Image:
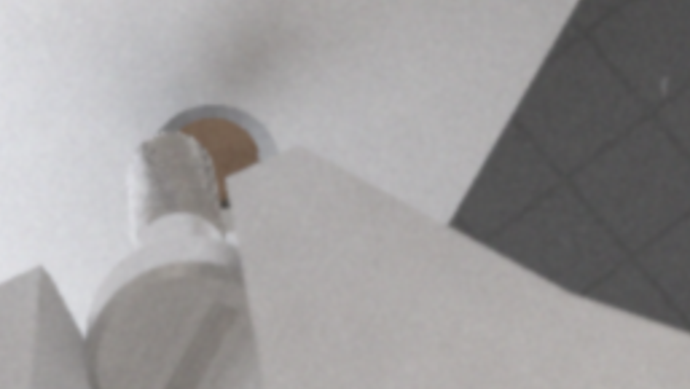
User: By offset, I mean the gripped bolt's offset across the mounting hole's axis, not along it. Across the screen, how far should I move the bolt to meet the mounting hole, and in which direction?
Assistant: 3.0 mm to the right
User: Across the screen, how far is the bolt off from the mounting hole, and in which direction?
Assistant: 3.0 mm to the left
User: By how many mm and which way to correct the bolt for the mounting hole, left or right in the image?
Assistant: 3.0 mm right
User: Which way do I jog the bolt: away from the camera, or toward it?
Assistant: away
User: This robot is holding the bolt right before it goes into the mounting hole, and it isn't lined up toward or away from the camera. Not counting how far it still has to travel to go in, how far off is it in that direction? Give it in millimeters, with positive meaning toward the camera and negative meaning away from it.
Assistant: +2.5 mm
